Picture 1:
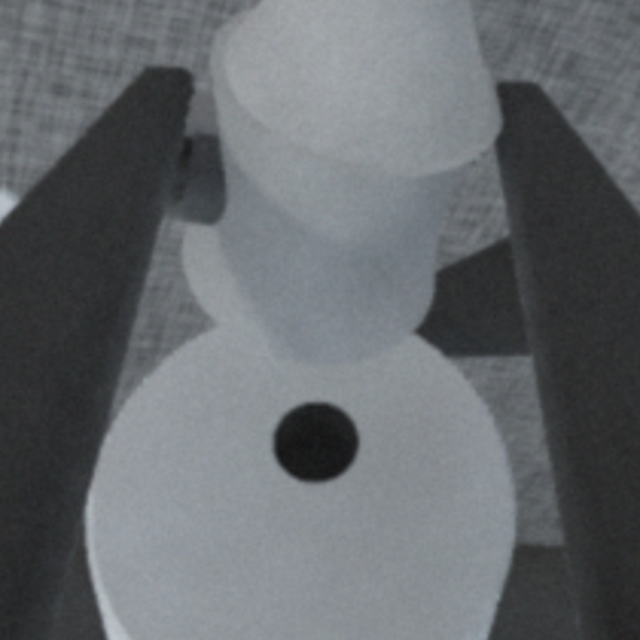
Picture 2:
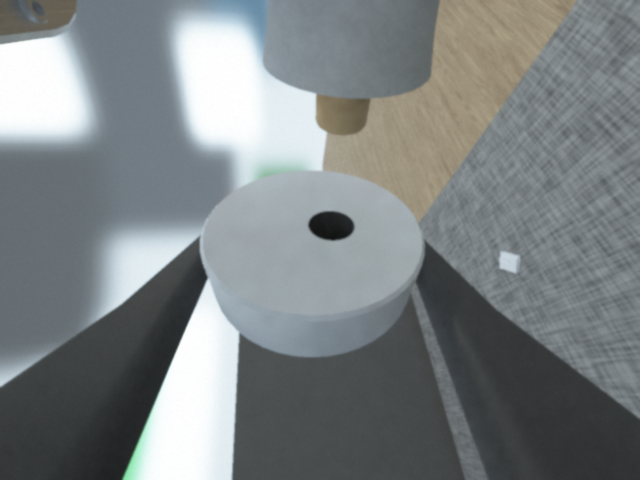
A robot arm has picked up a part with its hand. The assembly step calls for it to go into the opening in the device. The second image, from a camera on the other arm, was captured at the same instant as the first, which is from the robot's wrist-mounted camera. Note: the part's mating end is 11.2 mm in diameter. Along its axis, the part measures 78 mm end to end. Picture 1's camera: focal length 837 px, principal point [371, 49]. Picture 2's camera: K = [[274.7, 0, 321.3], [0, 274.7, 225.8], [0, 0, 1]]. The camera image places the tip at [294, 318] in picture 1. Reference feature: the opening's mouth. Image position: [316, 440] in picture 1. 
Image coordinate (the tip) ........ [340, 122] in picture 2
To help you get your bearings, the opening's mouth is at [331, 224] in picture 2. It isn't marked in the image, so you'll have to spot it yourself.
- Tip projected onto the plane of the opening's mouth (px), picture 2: [333, 217]
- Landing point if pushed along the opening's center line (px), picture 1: [293, 436]
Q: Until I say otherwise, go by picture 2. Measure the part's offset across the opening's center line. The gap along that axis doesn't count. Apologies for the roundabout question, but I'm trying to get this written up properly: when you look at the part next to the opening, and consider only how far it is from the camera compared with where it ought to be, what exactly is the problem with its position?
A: It's too far from the camera
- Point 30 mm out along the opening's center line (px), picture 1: [320, 305]
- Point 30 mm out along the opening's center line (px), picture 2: [339, 111]
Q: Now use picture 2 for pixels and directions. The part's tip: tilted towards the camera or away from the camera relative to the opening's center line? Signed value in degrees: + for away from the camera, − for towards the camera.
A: 10
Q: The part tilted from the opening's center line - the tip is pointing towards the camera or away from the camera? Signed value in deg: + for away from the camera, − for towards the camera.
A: 10
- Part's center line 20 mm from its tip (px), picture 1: [323, 208]
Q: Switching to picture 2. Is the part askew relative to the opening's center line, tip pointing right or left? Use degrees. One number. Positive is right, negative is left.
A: -1
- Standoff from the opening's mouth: 0.027 m
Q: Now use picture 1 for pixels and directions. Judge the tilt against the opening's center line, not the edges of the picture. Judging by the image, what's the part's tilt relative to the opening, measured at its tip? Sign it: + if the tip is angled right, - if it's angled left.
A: -10°
